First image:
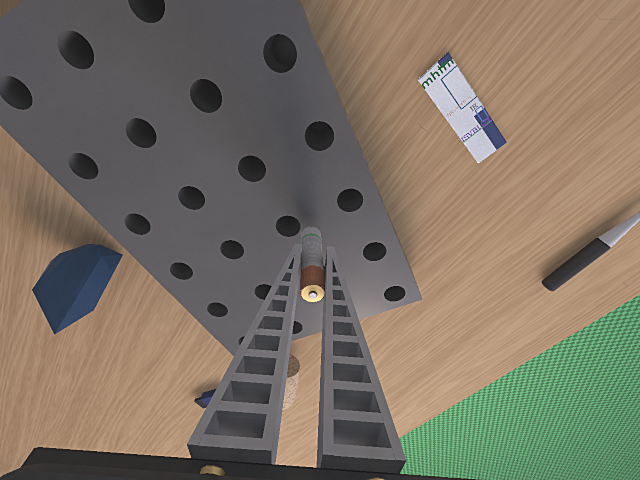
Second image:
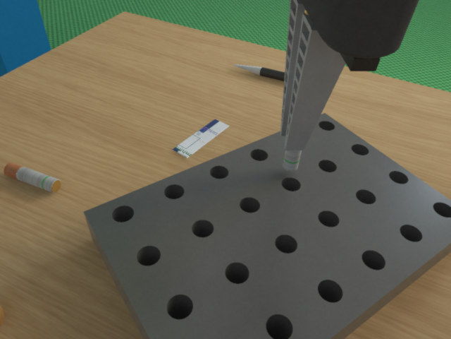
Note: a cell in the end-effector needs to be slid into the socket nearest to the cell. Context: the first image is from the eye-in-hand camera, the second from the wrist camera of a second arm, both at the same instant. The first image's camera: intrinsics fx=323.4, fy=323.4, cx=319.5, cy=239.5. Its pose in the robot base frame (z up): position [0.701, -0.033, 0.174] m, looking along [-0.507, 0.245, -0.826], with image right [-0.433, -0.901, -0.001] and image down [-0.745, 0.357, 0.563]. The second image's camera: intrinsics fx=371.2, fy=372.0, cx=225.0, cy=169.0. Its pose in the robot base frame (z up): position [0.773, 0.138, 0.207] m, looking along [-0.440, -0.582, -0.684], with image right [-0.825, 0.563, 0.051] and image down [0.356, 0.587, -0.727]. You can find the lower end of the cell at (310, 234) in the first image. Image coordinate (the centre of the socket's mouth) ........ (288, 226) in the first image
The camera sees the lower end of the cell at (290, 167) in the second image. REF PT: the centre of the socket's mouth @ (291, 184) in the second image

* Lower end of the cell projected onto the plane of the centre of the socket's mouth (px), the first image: (311, 229)
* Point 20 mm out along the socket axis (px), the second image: (296, 162)

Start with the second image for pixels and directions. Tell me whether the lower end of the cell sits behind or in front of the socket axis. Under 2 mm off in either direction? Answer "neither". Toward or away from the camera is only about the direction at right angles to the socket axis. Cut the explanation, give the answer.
Behind

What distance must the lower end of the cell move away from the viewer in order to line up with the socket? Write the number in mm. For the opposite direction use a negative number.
-11.8
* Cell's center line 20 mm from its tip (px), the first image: (311, 257)

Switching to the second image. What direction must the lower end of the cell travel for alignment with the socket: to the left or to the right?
Right

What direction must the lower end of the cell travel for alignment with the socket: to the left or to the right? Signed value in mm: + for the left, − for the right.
-3.4
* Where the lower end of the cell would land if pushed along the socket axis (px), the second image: (288, 171)
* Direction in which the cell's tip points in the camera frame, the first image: [-0.04, -0.57, 0.82]
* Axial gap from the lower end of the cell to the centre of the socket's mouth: 4.7 mm
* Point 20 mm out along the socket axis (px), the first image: (284, 248)
